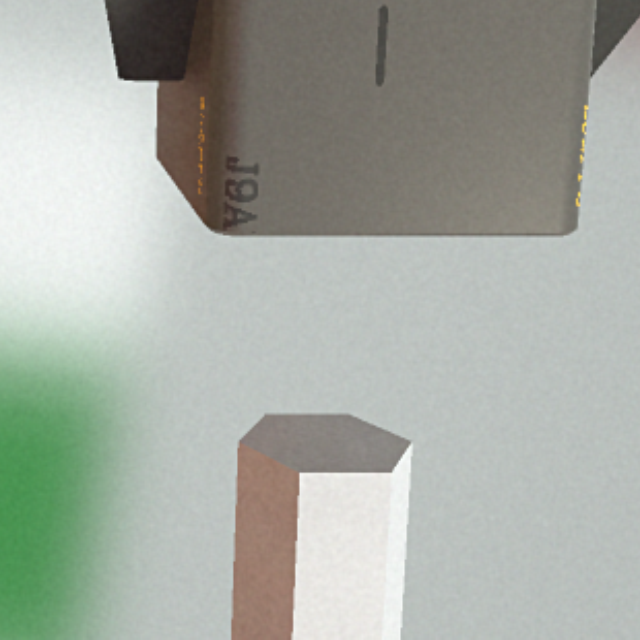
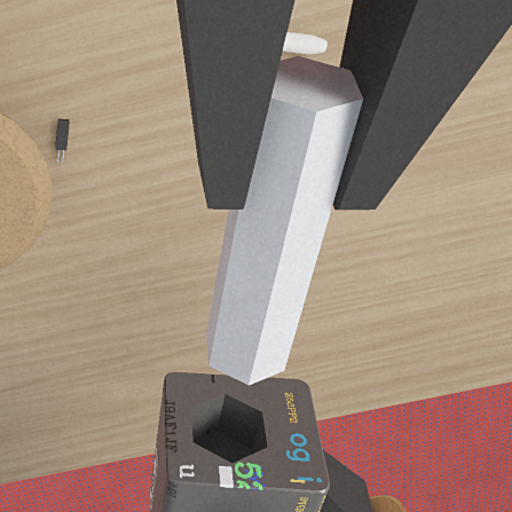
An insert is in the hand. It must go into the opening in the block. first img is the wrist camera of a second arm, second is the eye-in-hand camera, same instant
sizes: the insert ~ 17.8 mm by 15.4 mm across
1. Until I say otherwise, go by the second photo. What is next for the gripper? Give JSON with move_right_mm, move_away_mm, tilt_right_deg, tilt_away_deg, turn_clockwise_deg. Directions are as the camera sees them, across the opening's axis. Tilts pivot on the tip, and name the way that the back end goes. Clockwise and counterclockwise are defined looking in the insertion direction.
{"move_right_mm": 0.2, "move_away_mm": 0.5, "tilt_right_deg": 0, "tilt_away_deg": 0, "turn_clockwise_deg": 0}
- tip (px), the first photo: (325, 441)
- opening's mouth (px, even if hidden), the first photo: (335, 184)
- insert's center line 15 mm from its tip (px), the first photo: (318, 578)
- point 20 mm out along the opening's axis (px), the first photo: (325, 378)
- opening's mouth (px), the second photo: (228, 427)
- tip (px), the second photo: (244, 351)
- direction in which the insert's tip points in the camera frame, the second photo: [0.00, 0.76, 0.65]
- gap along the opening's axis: 26.9 mm
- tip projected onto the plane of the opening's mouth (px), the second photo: (227, 428)
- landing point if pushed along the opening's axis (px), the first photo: (338, 183)
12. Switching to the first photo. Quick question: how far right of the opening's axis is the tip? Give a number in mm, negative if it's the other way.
0.3
